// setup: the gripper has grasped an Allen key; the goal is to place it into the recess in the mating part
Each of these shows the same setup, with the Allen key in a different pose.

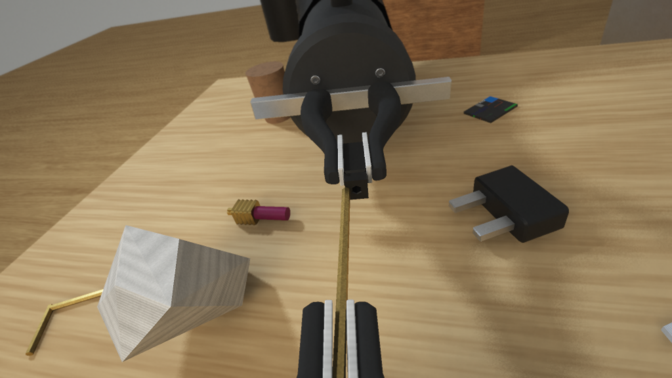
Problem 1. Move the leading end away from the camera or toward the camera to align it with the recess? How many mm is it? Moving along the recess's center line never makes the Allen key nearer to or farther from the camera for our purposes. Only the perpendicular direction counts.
Away, 0.5 mm
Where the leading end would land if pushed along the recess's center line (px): [346, 189]

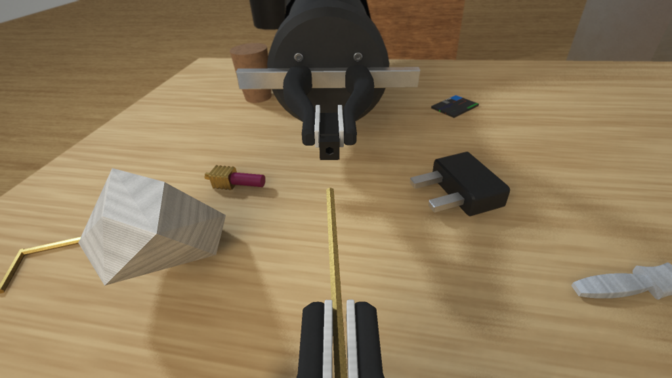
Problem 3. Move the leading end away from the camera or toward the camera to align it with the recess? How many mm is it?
Toward, 1.7 mm
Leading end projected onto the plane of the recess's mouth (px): [329, 154]

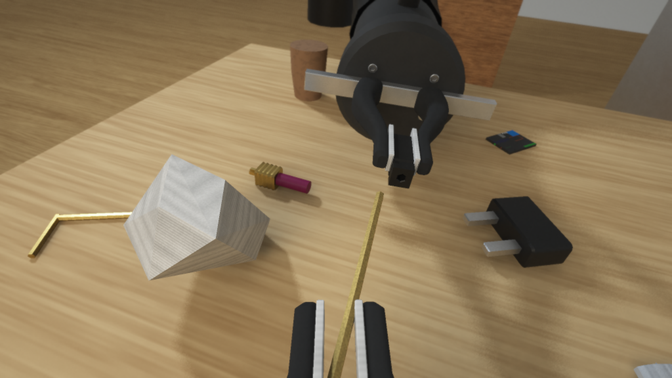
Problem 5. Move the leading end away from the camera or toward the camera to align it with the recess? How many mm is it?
Away, 1.4 mm
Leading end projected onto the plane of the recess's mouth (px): [380, 175]

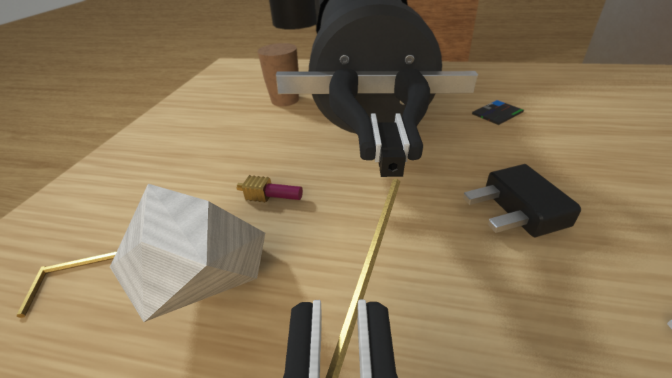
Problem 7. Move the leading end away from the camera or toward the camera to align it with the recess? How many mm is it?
Away, 0.1 mm
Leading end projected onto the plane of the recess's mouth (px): [393, 167]

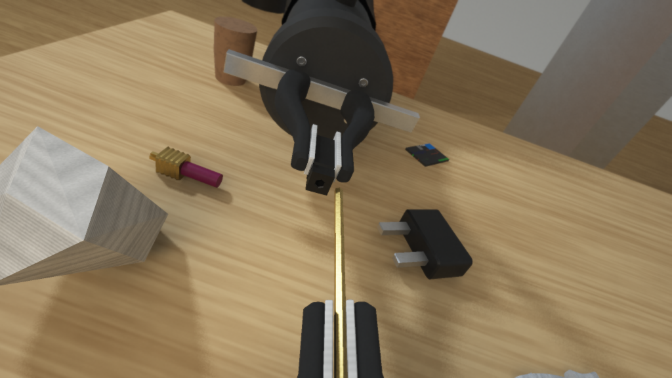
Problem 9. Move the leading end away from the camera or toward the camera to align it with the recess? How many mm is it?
Toward, 2.6 mm
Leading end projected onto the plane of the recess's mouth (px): [338, 189]

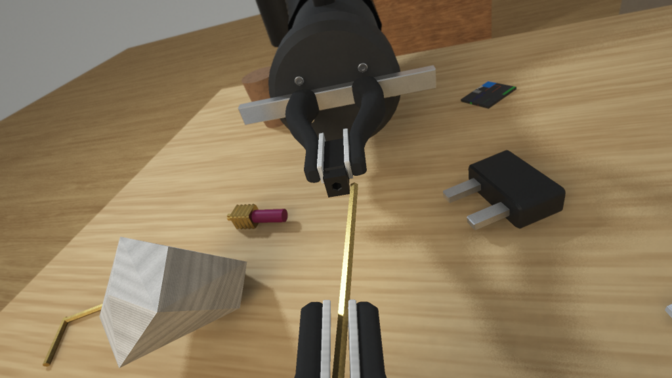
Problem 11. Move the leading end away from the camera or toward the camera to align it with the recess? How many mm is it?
Away, 1.4 mm
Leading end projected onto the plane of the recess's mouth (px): [354, 183]
